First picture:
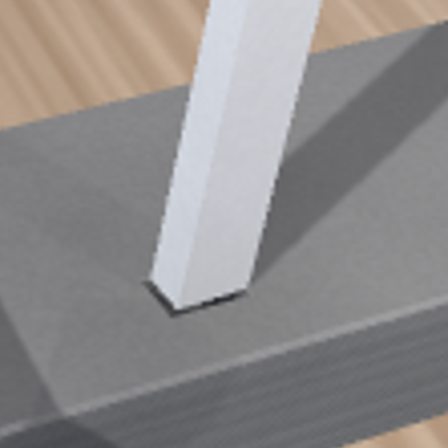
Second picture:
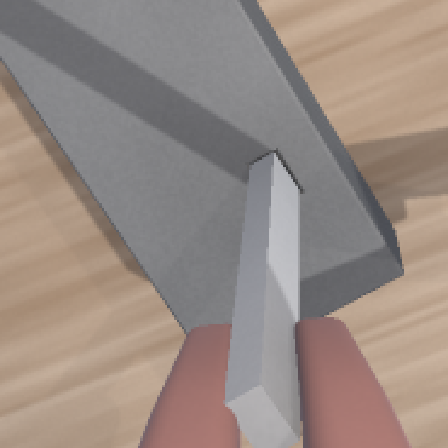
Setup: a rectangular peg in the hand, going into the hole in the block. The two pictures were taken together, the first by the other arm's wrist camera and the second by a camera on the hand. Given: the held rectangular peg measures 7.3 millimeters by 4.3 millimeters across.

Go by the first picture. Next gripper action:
It's lined up and straight, so guide it straight in.
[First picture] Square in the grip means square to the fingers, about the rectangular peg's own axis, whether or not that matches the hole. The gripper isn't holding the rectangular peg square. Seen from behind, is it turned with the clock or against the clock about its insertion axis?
It's turned against the clock.
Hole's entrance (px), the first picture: (196, 285)
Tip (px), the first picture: (199, 283)
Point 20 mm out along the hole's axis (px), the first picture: (240, 101)
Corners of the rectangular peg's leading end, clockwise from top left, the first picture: (150, 279), (220, 258), (247, 287), (177, 309)
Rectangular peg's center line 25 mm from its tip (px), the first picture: (254, 47)
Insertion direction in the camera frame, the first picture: [-0.04, 0.73, 0.68]
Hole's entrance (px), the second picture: (275, 178)
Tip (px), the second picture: (274, 177)
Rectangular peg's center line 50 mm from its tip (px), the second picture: (264, 364)
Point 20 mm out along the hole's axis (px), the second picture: (273, 236)
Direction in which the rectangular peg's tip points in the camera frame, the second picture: [-0.01, -0.23, 0.97]
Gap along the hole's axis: 0.2 mm
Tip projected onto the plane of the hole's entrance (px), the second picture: (274, 176)
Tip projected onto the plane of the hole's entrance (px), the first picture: (198, 284)
